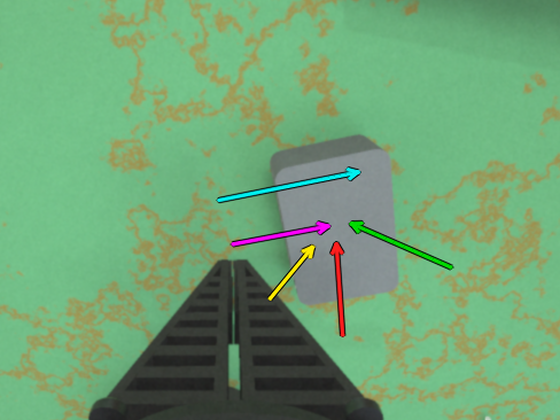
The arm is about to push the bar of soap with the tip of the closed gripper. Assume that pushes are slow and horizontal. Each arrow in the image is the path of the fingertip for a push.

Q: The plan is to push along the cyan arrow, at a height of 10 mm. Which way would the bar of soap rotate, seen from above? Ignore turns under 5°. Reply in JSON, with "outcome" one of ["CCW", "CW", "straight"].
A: {"outcome": "CW"}
